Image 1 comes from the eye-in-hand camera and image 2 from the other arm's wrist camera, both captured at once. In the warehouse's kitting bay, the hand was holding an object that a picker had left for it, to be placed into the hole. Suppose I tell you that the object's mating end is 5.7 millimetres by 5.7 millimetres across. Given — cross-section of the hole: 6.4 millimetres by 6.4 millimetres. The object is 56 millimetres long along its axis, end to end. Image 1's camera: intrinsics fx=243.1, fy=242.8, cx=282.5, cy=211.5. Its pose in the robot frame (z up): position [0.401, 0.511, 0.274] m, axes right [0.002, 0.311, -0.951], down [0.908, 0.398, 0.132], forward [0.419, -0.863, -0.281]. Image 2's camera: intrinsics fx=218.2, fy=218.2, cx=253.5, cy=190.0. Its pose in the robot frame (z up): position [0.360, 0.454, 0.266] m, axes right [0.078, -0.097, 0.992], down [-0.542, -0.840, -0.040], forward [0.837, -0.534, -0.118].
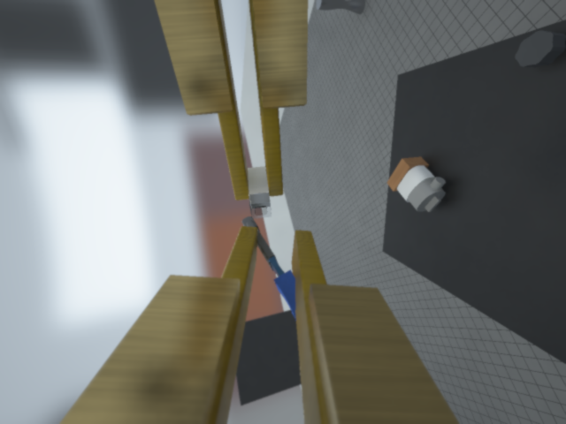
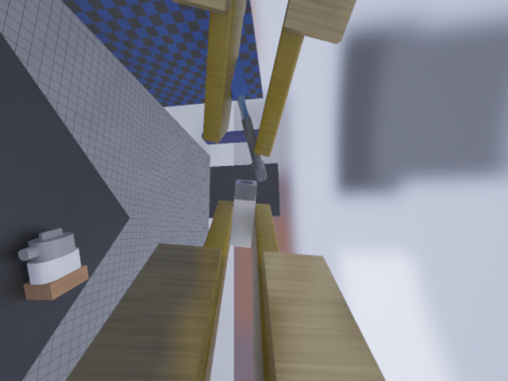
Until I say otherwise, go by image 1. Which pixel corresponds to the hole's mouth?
[260, 210]
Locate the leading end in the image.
[246, 220]
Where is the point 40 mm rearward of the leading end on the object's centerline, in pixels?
[283, 278]
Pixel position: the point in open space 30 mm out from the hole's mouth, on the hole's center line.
[265, 259]
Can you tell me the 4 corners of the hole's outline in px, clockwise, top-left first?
[253, 206], [266, 205], [267, 214], [255, 216]
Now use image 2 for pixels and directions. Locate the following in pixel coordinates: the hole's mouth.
[246, 182]
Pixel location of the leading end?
[261, 180]
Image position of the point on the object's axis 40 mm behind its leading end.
[240, 99]
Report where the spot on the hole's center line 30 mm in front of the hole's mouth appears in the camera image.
[252, 118]
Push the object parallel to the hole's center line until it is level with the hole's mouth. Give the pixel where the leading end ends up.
[261, 181]
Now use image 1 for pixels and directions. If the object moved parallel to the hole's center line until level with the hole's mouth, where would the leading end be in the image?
[246, 218]
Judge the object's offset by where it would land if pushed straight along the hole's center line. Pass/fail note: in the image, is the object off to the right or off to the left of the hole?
Off to the left
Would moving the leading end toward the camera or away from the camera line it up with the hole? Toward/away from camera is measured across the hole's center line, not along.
toward
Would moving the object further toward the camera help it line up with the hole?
Yes
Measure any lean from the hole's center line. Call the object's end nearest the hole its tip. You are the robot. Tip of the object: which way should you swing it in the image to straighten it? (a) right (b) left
a
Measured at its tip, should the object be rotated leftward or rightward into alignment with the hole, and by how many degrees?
Rightward, 21°
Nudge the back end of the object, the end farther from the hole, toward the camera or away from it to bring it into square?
Away from it
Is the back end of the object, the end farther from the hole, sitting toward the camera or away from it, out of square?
Toward the camera
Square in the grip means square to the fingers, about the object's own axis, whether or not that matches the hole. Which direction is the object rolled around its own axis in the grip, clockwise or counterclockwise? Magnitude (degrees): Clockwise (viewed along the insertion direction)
Unclear from this view: somewhere between 2° clockwise and 28° counterclockwise. A closer look or another angle would help.
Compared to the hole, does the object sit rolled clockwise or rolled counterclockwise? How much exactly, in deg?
Unclear from this view: somewhere between 14° clockwise and 15° counterclockwise. A closer look or another angle would help.
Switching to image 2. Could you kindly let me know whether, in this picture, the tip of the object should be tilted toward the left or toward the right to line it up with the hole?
The tip should be tilted toward the left.
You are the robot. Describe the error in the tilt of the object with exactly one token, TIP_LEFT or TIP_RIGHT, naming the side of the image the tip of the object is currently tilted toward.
TIP_RIGHT
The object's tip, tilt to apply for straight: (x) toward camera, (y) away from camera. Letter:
x
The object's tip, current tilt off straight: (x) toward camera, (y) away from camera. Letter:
y
